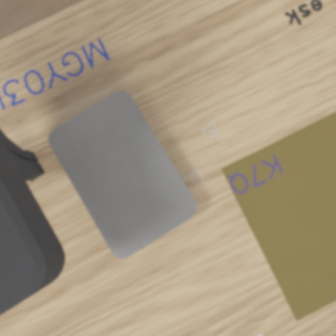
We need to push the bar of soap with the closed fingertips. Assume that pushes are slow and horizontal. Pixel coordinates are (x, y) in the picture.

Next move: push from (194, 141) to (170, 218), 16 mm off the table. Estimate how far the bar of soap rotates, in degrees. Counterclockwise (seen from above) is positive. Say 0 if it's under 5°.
-24
